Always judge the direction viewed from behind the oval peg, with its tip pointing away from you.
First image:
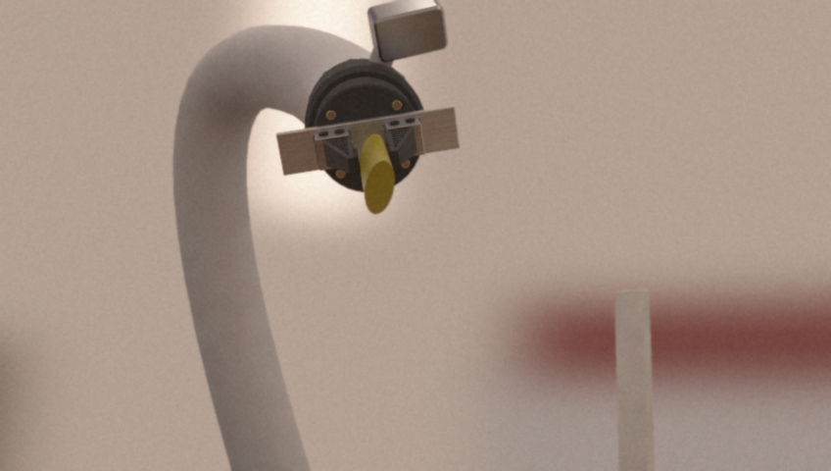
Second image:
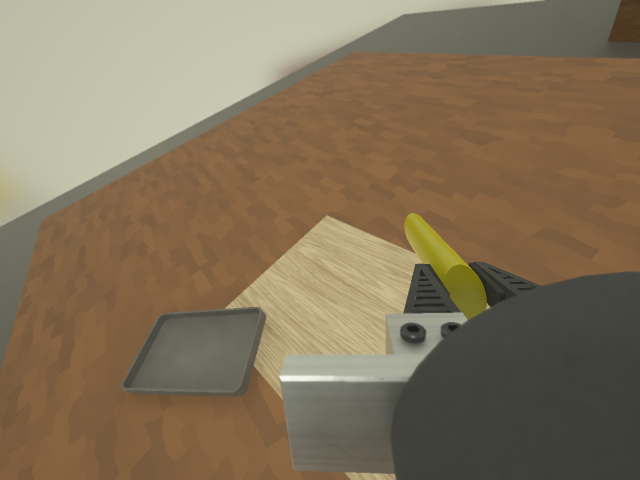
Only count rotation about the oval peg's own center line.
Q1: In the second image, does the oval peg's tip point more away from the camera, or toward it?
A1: away
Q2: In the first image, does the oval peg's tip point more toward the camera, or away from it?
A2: toward
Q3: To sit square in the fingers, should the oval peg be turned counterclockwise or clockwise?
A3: clockwise
